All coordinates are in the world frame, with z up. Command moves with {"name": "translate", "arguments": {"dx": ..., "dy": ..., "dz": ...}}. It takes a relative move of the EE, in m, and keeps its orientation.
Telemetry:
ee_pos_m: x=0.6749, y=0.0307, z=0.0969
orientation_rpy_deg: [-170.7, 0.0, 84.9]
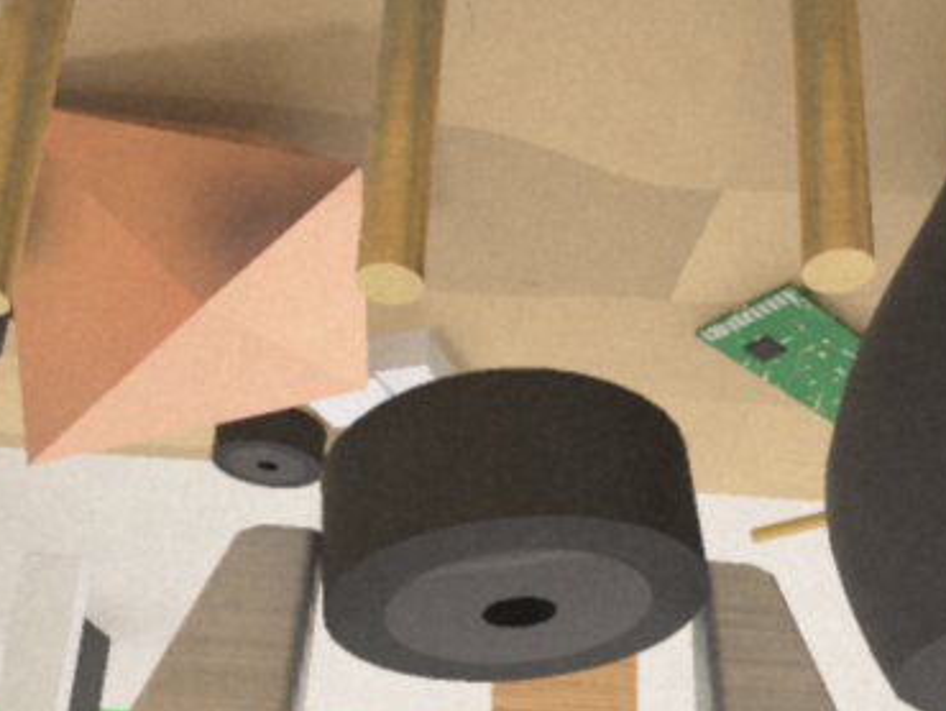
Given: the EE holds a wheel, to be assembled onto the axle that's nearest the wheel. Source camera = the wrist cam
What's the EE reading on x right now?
0.6749
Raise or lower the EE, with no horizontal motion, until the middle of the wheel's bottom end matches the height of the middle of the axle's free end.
{"name": "translate", "arguments": {"dx": 0.0000, "dy": 0.0000, "dz": -0.0124}}
